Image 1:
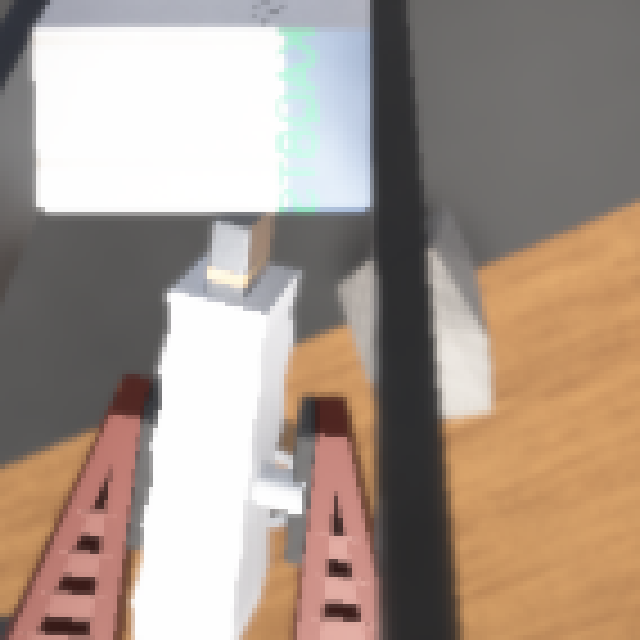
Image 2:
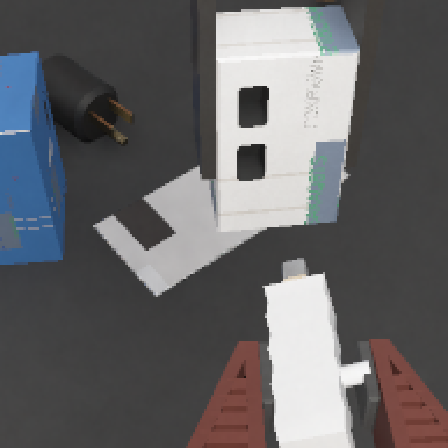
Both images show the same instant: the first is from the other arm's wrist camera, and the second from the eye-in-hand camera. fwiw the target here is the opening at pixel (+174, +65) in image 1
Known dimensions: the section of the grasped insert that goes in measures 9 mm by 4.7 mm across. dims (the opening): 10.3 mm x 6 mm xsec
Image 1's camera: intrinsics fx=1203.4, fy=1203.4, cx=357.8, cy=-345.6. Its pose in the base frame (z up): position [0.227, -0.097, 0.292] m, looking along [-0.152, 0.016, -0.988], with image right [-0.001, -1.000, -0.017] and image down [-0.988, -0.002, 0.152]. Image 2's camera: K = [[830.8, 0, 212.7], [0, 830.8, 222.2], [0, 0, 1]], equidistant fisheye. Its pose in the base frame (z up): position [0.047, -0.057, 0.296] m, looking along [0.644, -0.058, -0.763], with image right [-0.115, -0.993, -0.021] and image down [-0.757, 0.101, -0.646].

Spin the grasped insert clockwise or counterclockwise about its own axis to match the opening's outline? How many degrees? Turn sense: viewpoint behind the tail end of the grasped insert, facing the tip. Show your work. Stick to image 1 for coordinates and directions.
Across its tip, its midline runs from x=226, y=207 to x=263, y=215
Matched to the opening, that would run from x=225, y=209 to x=264, y=213
So it's rolled about 15° counterclockwise
Answer: Clockwise, 15°
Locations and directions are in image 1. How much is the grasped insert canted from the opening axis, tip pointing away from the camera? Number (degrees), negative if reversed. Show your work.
Tip at x=245, y=211
30 mm back along its center line: x=214, y=481
If it were straight, that would be at x=247, y=448
The difference has a component of 34.6 px towards the camera
At about 6.69 px/mm, that's 34.6 / 6.69 = 5.2 mm
Its tail end leans asin(5.2 / 30) = 10° that way, so its tip points away from the camera
Answer: +10
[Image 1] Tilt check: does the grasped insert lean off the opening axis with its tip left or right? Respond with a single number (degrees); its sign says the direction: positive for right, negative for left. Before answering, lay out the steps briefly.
Tip at x=245, y=211
30 mm back along its center line: x=214, y=481
If it were straight, that would be at x=247, y=448
The difference has a component of 34.2 px left
At about 8.68 px/mm, that's 34.2 / 8.68 = 3.9 mm
Its tail end leans asin(3.9 / 30) = 7° that way, so its tip points right
Answer: +7
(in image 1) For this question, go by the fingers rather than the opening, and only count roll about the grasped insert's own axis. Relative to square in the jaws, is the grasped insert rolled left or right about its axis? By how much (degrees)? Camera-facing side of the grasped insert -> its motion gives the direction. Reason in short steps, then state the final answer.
Across its tip, its midline runs from x=226, y=207 to x=263, y=215
Square in the fingers, that would run from x=225, y=209 to x=264, y=213
So it's rolled about 16° left
Answer: Left, 16°
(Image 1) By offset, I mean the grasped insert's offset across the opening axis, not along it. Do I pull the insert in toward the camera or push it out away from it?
Pull it in toward the camera, 9.5 mm.
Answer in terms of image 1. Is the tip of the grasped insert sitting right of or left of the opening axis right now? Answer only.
Right
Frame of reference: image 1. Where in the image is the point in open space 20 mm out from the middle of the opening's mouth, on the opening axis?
x=178, y=243
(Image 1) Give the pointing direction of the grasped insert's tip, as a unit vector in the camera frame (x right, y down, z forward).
[0.11, -0.99, 0.07]
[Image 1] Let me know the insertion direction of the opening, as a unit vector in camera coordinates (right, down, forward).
[0.00, -0.99, -0.12]
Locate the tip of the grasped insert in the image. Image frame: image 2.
x=297, y=276
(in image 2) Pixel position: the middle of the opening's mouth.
x=251, y=162
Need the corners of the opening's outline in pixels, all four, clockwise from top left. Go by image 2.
x=237, y=145, x=266, y=143, x=264, y=179, x=236, y=181
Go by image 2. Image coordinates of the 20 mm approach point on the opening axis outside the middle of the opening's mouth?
x=266, y=234
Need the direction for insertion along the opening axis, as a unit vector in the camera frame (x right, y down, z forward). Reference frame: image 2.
[-0.11, -0.73, 0.67]
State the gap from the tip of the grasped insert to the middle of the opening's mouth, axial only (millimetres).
22.6 mm
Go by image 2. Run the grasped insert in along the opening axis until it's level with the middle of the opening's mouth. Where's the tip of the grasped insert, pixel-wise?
x=278, y=195
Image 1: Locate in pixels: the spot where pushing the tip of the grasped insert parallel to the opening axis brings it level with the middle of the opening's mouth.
x=242, y=24
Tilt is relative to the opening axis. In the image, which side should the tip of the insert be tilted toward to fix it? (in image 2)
Left
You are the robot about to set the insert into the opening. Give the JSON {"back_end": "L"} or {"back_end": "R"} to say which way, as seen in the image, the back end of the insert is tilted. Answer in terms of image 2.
{"back_end": "L"}
